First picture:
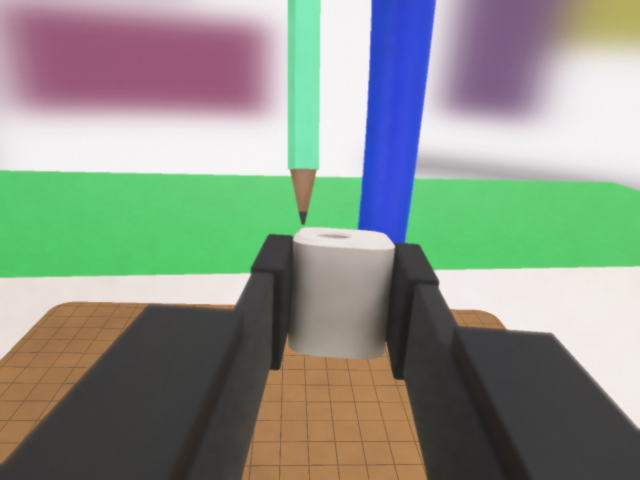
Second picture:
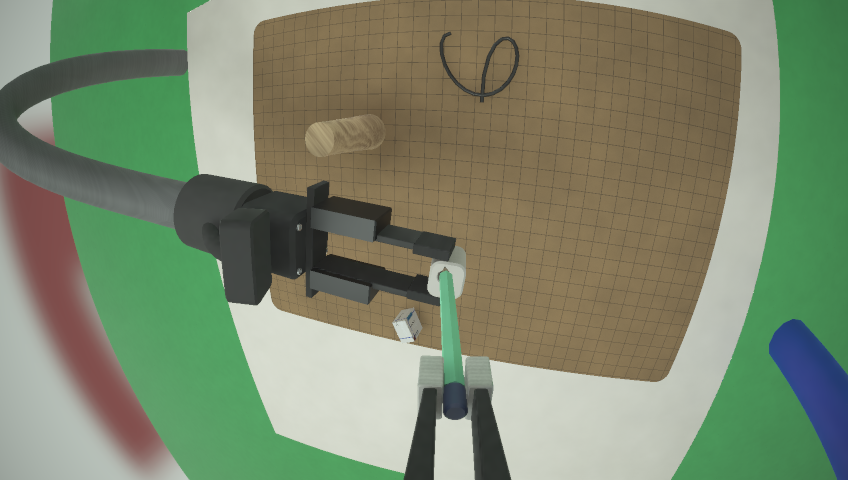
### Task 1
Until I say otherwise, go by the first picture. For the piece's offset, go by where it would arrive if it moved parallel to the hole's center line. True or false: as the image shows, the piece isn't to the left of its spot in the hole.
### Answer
False

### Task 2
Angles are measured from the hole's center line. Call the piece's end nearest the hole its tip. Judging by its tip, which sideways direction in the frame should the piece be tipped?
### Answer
Left

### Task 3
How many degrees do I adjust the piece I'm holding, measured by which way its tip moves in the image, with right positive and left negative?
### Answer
-3°

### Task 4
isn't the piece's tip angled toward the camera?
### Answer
yes
